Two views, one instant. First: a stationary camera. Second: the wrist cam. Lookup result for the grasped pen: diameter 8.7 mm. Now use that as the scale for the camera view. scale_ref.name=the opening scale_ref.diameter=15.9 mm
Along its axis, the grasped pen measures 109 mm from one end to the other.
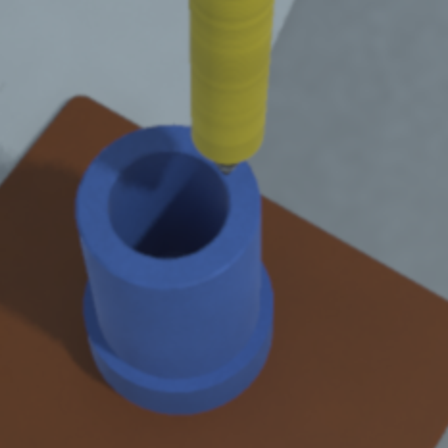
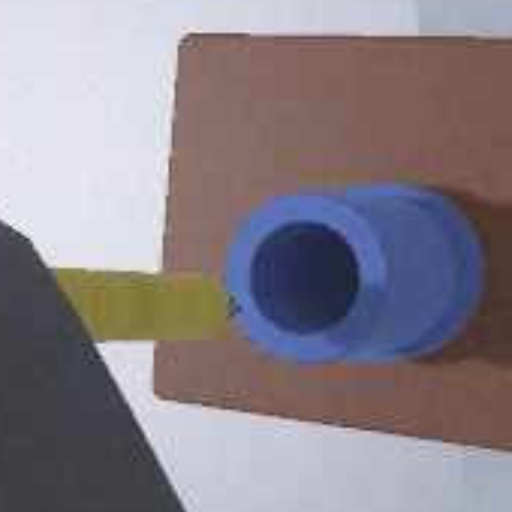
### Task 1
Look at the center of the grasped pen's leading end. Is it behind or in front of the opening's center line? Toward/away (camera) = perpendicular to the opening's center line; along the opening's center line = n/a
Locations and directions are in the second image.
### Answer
Behind
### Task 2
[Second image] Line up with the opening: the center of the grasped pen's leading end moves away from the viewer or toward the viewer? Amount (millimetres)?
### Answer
Toward, 6.9 mm
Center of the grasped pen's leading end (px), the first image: [226, 172]
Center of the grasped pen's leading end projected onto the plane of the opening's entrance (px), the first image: [227, 199]
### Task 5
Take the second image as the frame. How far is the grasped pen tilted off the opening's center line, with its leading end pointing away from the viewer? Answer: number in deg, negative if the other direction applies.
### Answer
-3
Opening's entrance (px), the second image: [303, 278]
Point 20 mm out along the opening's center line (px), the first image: [159, 125]
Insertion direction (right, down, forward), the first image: [0.03, 0.47, 0.88]
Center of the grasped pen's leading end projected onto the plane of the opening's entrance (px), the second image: [259, 306]
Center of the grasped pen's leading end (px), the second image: [239, 308]
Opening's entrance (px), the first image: [167, 203]
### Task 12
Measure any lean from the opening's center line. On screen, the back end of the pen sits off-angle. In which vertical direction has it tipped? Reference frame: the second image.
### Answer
Up
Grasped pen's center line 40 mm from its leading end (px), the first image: [231, 8]
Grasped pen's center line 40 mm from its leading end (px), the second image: [89, 305]
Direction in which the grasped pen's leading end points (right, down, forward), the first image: [0.01, 0.41, 0.91]
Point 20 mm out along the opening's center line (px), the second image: [248, 281]
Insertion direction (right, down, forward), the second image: [0.54, -0.05, 0.84]
